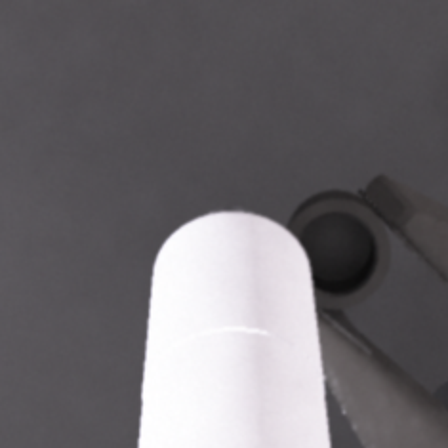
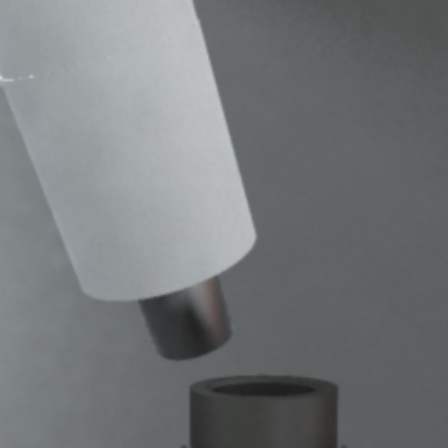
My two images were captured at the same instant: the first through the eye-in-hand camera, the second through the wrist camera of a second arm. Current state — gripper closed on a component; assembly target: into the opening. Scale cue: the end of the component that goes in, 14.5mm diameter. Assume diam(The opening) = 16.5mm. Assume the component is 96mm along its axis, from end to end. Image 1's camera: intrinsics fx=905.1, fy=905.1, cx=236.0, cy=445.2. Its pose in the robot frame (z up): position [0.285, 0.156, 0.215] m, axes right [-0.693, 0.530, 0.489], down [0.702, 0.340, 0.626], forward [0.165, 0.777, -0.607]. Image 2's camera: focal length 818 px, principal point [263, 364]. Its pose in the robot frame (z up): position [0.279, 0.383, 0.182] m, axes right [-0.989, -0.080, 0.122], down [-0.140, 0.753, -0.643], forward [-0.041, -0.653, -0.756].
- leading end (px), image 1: [231, 235]
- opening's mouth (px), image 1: [335, 255]
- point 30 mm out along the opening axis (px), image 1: [339, 279]
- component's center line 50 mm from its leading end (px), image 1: [234, 399]
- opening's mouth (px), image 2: [263, 386]
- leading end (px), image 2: [195, 339]
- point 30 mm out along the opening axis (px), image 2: [263, 189]
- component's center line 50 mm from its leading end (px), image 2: [100, 49]
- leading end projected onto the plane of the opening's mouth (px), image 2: [195, 369]
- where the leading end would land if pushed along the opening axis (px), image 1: [233, 232]
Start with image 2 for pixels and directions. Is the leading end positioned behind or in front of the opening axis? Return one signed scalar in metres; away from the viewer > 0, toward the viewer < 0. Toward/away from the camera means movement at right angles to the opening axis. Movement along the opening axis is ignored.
0.0190
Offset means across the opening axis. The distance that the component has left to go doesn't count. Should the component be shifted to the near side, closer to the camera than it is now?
Yes
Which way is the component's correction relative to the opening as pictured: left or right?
Right
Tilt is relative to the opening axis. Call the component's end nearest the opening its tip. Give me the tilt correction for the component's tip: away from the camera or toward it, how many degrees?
Toward the camera, 21.3°
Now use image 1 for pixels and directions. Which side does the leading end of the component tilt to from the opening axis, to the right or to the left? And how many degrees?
left, 5.0 degrees
